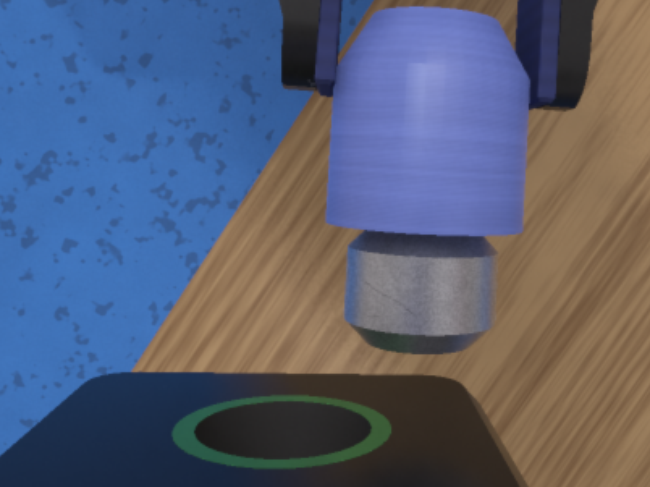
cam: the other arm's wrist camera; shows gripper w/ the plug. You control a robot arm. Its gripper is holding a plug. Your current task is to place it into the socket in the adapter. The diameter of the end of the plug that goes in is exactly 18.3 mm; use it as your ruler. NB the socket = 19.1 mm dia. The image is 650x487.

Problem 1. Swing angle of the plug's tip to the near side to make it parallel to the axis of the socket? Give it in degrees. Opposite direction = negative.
0.0
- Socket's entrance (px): (285, 427)
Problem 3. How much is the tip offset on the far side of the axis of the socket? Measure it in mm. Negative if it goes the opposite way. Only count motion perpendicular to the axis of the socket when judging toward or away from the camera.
+6
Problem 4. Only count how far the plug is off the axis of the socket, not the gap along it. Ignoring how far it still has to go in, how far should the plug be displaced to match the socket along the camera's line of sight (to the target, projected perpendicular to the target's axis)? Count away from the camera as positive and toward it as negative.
-6 mm
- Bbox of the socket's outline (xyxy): [194, 401, 371, 459]
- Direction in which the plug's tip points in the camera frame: [-0.05, 1.00, -0.04]
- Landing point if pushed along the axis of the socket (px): (414, 412)
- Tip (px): (418, 341)
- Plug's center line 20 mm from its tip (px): (427, 176)
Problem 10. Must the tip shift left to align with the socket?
Yes
